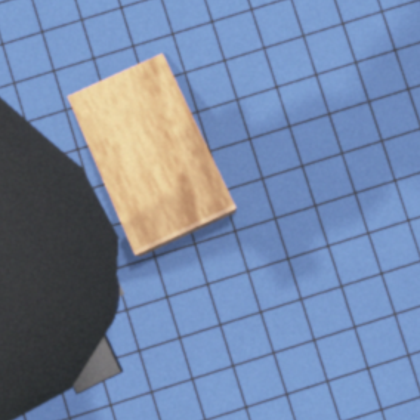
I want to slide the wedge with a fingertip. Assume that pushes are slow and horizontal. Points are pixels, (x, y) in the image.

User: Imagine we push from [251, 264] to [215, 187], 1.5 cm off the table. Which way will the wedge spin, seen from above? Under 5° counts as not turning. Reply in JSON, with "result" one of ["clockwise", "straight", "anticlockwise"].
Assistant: {"result": "anticlockwise"}
